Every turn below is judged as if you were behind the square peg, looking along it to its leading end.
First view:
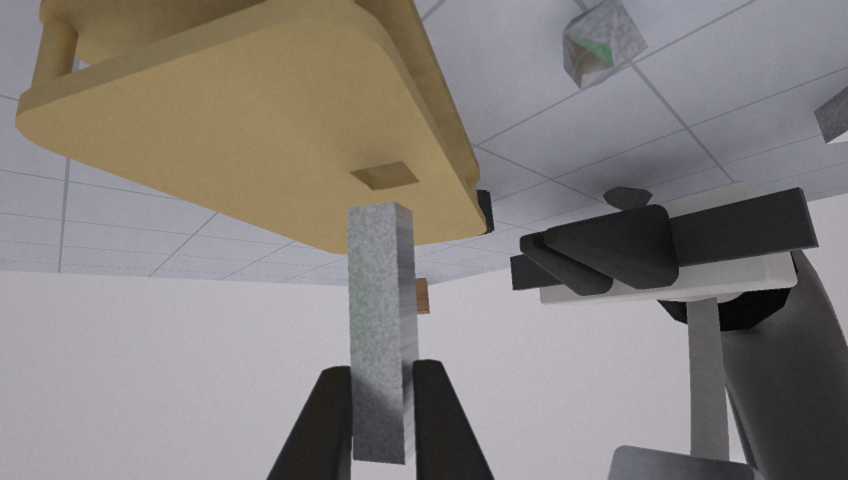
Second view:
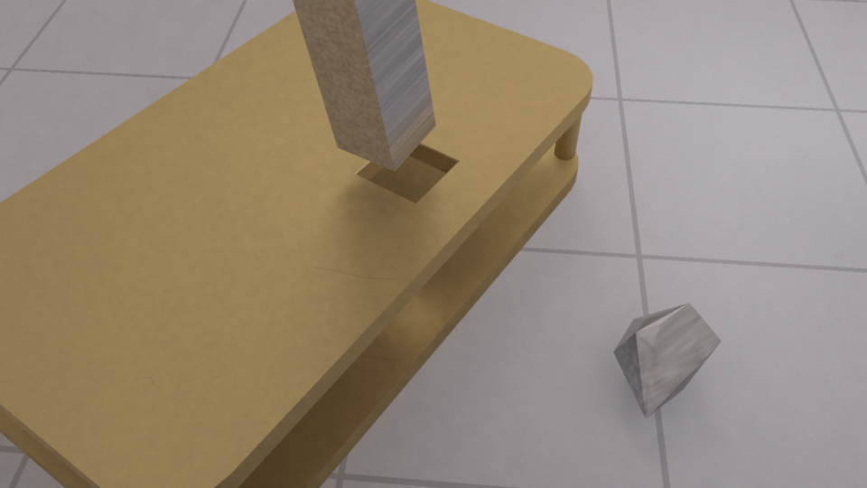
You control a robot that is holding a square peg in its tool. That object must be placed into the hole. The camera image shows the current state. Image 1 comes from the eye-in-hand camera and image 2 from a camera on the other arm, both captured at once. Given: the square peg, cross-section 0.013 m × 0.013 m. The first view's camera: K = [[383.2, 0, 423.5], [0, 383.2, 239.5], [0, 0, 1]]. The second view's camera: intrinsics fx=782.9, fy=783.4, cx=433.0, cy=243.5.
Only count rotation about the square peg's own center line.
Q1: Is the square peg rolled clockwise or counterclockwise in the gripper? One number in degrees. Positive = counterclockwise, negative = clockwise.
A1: 18
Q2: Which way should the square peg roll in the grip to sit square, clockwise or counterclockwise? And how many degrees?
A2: clockwise, 18°
